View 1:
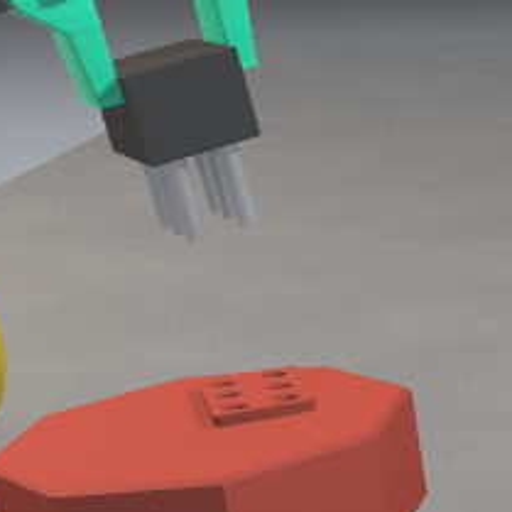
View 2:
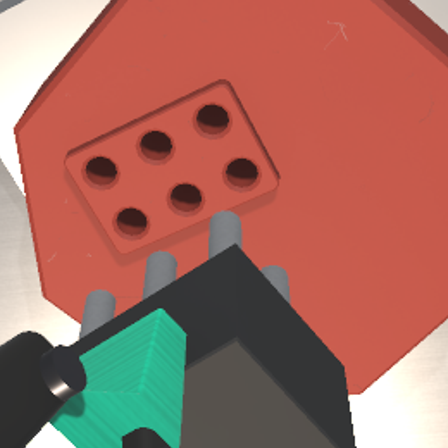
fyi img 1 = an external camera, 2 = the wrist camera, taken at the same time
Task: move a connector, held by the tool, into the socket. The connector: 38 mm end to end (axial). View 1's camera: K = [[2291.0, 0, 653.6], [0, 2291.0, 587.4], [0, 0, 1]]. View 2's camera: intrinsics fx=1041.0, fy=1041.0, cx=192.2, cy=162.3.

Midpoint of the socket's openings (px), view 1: (255, 389)
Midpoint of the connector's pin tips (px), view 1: (209, 224)
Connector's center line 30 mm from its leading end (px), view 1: (170, 92)
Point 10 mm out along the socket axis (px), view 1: (248, 347)
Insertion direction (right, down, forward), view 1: [0.11, 0.93, 0.34]
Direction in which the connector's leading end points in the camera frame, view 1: [0.21, 0.90, 0.37]
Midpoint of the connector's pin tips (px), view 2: (185, 290)
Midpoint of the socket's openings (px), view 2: (170, 173)
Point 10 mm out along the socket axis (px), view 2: (165, 196)
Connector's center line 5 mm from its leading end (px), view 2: (184, 309)
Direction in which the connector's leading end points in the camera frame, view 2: [0.03, -0.49, 0.87]
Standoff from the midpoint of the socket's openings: 40 mm
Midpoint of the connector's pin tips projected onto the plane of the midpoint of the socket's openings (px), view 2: (205, 180)
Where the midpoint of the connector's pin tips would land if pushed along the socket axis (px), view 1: (240, 397)

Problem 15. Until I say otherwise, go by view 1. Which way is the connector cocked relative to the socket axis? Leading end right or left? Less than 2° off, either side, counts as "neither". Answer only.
Right

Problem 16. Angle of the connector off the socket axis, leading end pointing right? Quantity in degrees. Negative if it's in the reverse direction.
6

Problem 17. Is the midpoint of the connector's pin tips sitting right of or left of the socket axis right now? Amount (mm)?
Left, 4 mm

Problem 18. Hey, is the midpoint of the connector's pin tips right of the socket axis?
No

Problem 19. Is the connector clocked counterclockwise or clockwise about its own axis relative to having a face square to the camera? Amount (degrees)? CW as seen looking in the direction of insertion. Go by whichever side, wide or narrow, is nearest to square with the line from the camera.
Counterclockwise, 12°

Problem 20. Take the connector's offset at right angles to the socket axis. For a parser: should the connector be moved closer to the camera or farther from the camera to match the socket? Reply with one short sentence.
It should be moved farther from the camera.

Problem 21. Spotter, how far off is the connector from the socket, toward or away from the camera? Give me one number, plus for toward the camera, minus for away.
+5 mm

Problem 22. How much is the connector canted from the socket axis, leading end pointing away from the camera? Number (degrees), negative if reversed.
1

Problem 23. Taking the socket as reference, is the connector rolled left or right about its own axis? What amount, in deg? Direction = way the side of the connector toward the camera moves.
Right, 9°

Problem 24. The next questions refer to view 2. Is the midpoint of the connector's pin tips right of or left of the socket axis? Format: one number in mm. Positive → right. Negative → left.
7

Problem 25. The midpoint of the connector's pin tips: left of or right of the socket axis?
Right
